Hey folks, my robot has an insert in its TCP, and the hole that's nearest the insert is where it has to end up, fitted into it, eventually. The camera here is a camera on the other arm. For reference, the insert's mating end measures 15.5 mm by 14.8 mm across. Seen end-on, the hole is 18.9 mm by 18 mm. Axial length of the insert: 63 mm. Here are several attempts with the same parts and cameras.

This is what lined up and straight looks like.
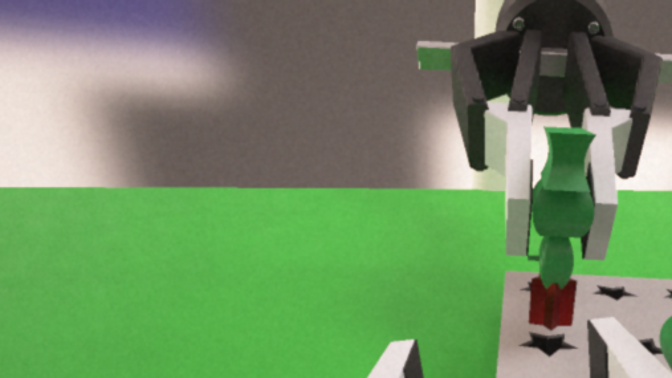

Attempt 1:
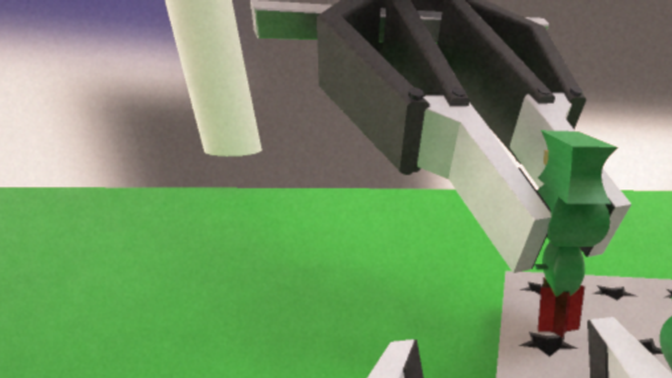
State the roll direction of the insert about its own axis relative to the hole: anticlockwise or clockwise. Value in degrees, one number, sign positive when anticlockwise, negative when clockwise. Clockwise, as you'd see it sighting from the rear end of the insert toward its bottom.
12
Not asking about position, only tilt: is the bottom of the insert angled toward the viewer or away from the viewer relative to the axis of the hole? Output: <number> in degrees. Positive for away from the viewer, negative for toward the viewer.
3
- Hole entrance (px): (548, 343)

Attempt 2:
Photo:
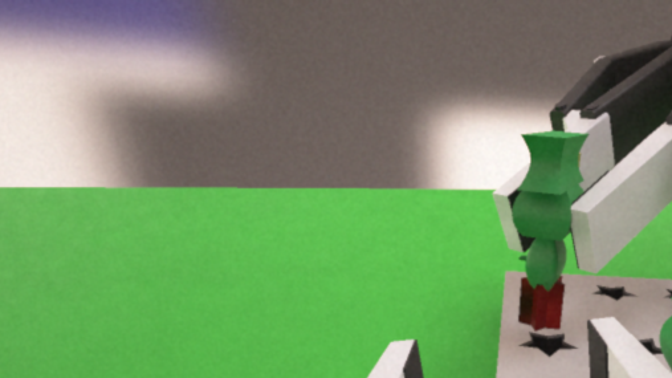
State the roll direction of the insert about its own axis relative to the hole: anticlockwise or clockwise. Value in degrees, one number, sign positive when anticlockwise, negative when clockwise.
-17
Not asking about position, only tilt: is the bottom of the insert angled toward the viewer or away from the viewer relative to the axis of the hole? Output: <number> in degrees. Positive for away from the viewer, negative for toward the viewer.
0
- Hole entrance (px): (548, 343)

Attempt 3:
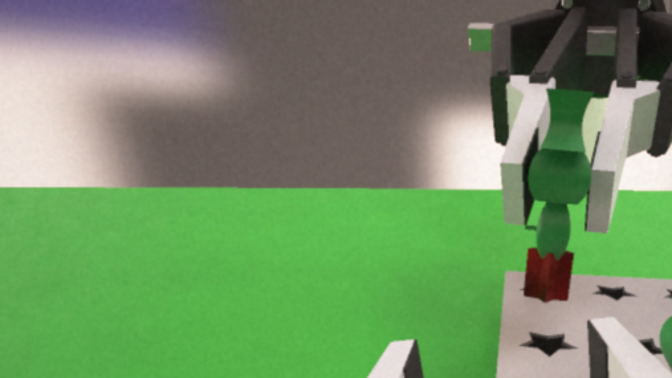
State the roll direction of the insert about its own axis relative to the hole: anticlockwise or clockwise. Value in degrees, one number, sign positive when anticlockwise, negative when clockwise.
-4
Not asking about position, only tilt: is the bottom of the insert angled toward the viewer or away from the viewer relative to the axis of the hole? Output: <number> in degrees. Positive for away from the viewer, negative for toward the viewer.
-3
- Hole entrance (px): (548, 343)

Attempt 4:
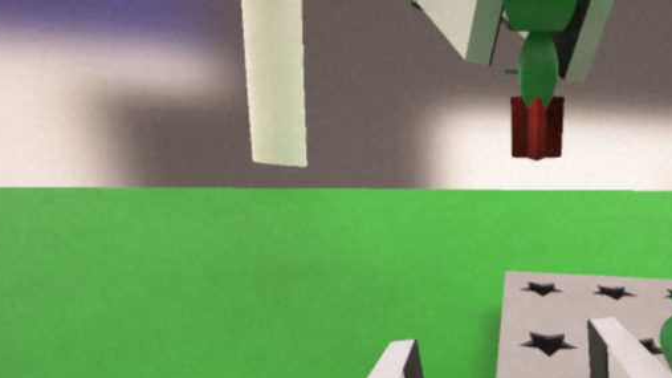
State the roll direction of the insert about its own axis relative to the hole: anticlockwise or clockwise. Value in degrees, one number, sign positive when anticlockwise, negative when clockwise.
-1
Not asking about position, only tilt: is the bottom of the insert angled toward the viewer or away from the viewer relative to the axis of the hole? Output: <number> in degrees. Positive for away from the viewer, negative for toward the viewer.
6
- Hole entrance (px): (548, 343)

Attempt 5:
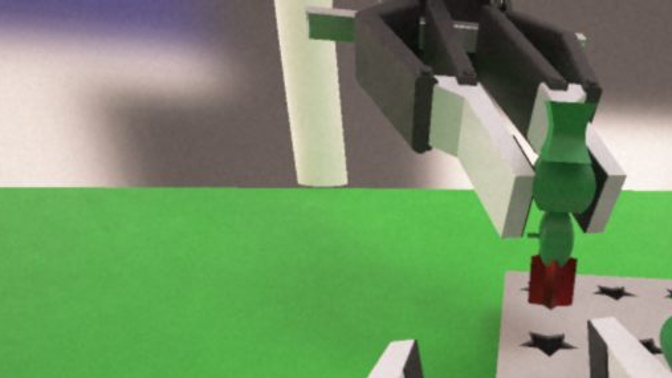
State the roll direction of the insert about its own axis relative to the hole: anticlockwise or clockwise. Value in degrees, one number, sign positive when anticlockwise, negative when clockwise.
0
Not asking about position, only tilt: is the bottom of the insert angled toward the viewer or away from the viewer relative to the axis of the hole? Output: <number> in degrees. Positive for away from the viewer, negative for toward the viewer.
0
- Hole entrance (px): (548, 343)

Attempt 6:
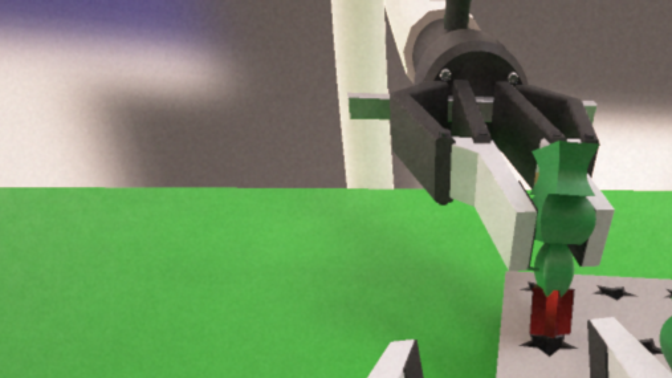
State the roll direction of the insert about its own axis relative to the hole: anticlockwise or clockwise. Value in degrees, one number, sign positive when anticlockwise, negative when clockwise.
11
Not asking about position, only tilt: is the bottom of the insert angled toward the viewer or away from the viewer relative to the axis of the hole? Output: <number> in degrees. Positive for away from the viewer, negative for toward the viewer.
-10
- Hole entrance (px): (548, 343)

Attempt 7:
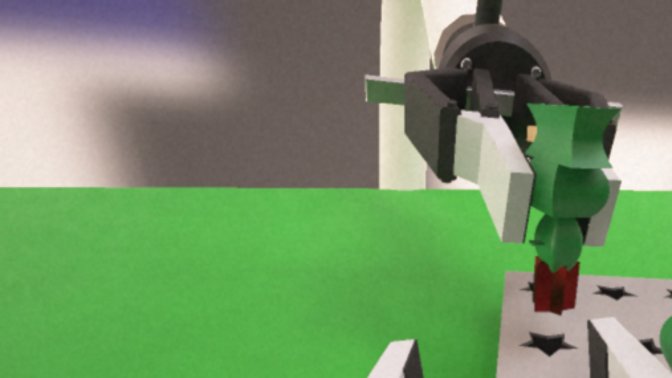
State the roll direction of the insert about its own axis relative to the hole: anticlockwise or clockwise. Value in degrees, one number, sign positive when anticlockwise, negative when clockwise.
21
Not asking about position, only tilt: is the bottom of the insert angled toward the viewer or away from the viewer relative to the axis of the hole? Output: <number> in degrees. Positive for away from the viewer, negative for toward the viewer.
0
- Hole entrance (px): (548, 343)
